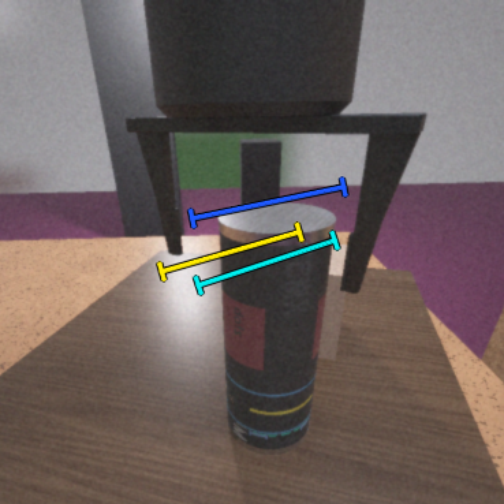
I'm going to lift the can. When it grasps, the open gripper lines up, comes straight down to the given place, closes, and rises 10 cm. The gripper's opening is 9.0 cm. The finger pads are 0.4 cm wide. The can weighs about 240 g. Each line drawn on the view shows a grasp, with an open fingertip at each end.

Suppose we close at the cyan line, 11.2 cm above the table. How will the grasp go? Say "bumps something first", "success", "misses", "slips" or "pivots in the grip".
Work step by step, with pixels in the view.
Open fingertips: [198, 285] and [334, 240]
Way in: clear.
The fingers overlap it by 2.2 cm from their tips.
Width at the pads: 5.2 cm
Once gripped, the pads press on it head-on.
Weight: about 240 g
Center of mass: [271, 335], 0.1 cm horizontally from the middle of where it's gripped
The pads can hold that.
Answer: success
